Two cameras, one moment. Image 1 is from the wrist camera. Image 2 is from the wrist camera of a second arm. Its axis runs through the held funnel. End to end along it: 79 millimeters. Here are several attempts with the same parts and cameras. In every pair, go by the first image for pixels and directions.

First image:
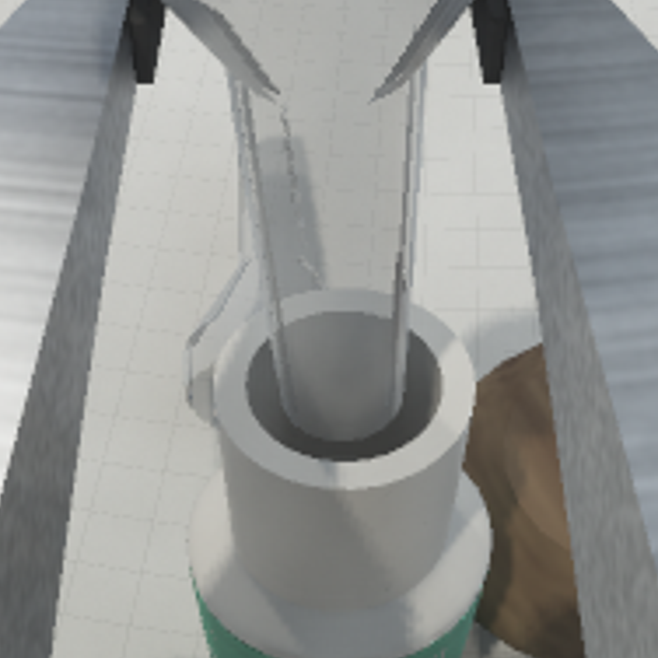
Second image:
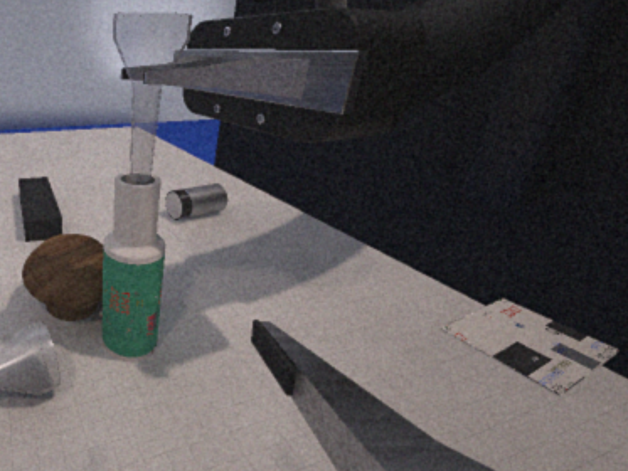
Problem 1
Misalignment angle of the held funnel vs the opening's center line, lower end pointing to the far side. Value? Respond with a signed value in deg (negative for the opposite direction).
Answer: 0

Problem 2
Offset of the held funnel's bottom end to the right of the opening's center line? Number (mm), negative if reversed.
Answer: 0
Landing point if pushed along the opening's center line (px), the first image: [342, 395]
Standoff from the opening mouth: 0 mm

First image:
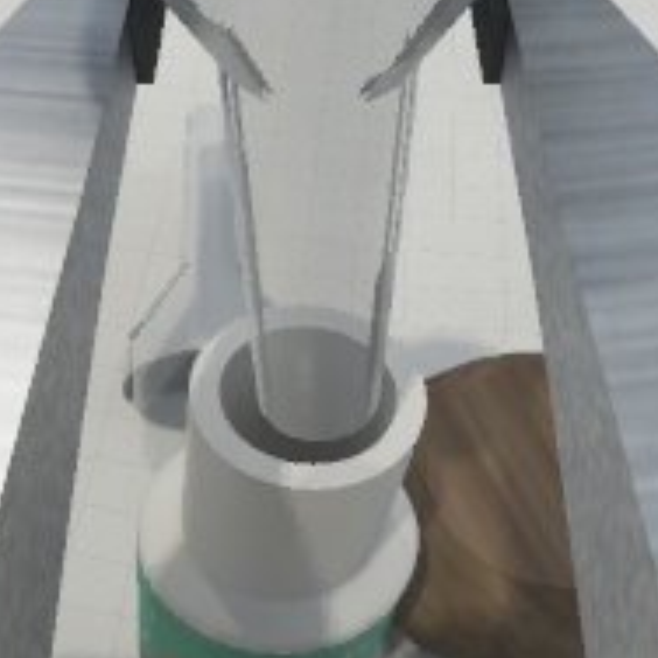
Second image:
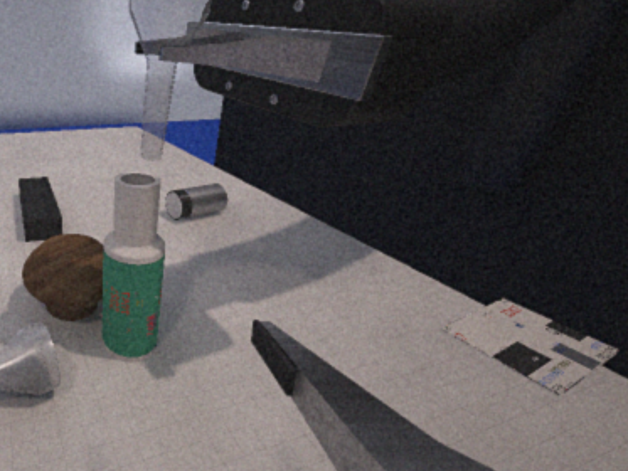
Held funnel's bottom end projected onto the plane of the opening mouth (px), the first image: [306, 446]
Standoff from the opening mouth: 12 mm
